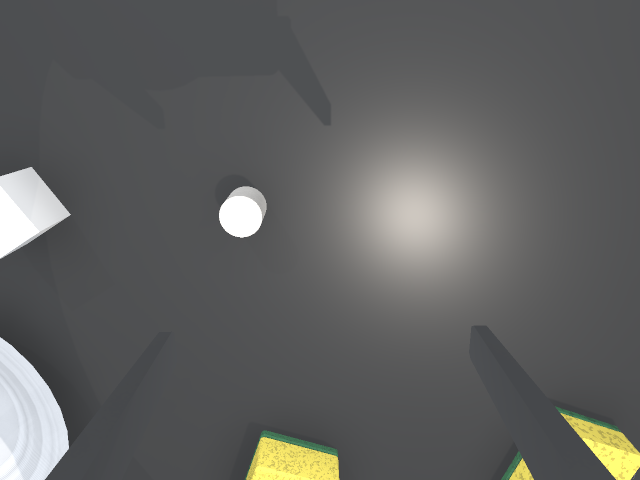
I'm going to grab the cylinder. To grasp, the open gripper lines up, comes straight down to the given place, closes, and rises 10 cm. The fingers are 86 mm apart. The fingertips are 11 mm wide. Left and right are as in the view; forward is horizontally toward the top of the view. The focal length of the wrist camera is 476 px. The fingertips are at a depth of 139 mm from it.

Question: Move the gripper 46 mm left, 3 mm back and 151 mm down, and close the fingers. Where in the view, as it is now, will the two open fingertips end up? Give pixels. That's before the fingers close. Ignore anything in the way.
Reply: (170, 215) and (314, 212)

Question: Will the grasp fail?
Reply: No.

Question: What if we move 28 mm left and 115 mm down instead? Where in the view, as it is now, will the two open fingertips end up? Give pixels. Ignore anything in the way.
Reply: (184, 228) and (349, 225)

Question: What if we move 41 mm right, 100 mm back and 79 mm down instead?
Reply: (317, 434) and (484, 431)

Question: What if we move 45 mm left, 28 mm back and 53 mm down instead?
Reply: (110, 337) and (317, 333)

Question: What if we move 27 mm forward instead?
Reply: (166, 259) and (480, 252)

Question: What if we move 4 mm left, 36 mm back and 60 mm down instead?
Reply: (214, 344) and (411, 340)

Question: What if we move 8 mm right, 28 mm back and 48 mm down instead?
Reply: (234, 342) and (446, 338)
